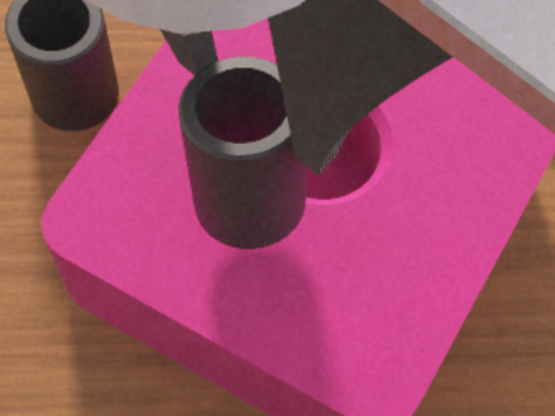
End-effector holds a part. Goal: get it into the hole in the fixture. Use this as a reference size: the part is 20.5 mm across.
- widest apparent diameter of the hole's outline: 121 px
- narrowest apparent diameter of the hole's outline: 106 px
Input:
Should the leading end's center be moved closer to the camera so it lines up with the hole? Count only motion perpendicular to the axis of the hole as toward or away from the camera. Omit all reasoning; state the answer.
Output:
no
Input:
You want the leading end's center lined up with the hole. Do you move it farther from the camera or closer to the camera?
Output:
farther
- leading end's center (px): (249, 200)
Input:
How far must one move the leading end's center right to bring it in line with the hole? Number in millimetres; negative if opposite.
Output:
12.8
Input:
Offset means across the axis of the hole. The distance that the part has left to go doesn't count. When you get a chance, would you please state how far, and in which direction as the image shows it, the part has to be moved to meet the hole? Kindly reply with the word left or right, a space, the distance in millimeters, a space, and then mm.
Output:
right 12.8 mm
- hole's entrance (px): (322, 140)
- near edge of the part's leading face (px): (245, 249)
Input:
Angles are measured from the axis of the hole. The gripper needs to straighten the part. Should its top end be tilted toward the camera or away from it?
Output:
toward
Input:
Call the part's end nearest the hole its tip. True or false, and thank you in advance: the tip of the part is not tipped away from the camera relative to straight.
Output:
True
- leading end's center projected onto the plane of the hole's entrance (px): (249, 221)
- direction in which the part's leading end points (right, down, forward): [0.03, 0.47, 0.88]
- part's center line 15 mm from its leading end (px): (246, 154)
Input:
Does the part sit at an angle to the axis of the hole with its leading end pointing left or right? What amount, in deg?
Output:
3 degrees right
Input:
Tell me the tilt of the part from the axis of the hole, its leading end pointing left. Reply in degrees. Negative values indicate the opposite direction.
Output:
-3
